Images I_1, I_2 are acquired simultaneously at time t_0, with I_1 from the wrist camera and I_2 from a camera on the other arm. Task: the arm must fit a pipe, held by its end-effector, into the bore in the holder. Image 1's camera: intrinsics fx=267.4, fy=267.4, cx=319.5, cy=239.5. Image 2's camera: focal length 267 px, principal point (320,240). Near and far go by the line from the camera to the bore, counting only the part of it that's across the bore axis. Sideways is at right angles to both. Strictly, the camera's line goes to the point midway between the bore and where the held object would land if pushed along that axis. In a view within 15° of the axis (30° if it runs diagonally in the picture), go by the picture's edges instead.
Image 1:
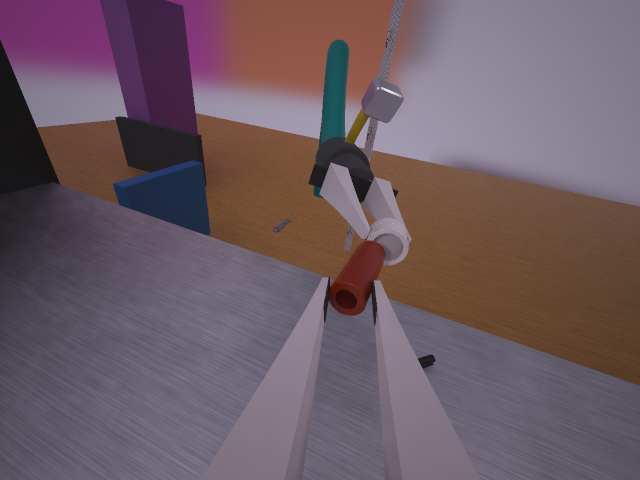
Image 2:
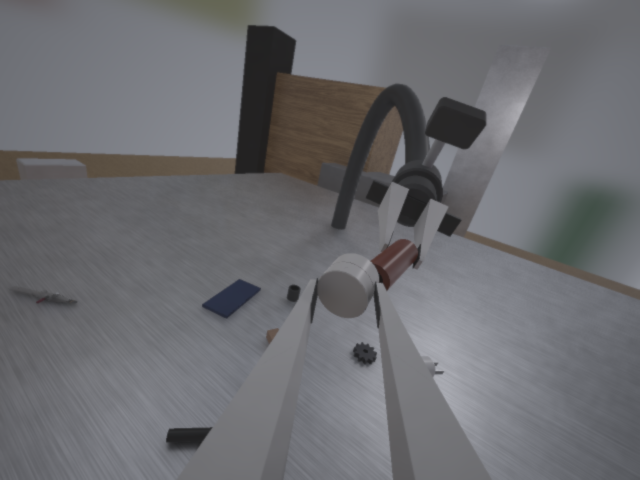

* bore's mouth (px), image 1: (387,247)
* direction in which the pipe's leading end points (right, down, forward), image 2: [-0.58, 0.28, -0.76]
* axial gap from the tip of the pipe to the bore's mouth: 0.0100 m
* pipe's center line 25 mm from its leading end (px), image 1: (362,270)
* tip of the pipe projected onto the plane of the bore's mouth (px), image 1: (371,248)
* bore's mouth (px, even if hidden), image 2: (354,275)
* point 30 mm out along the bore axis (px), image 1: (387,267)
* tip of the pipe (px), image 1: (370,254)
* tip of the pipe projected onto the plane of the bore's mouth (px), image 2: (369,286)

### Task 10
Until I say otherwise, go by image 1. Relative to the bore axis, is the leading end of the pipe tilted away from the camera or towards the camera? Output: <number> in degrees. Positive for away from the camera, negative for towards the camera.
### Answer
+1
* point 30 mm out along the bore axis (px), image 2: (368,256)
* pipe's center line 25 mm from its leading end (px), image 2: (388,266)
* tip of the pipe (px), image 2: (374,279)

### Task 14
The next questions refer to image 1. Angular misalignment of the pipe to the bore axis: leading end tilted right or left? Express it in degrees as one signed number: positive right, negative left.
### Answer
+10

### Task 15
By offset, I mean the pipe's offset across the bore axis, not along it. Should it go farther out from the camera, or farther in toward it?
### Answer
Farther in toward the camera, 1.4 mm.

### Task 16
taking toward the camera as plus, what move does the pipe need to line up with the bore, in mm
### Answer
+1.4 mm

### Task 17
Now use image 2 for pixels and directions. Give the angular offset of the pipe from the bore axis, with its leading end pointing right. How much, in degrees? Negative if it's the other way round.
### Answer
-10
